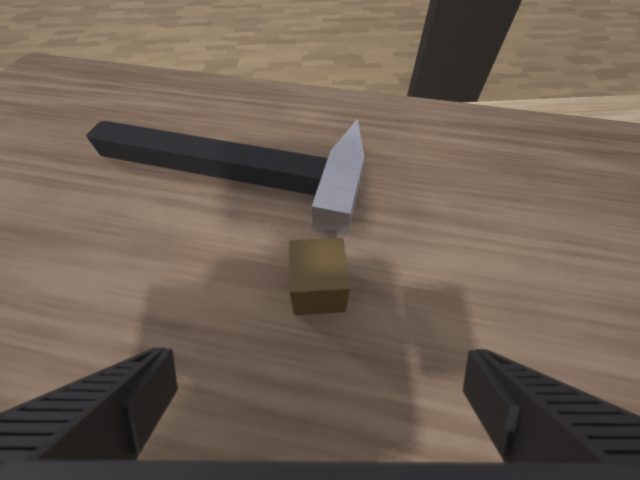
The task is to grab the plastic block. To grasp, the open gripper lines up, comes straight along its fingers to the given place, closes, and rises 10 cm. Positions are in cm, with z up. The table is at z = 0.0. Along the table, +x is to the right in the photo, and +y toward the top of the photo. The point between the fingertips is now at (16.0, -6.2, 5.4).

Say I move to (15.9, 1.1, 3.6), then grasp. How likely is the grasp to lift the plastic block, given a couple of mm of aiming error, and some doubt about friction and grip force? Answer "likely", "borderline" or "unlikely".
unlikely

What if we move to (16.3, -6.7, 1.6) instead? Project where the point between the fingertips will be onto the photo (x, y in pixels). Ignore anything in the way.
(327, 406)

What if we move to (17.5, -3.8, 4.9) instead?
(361, 302)
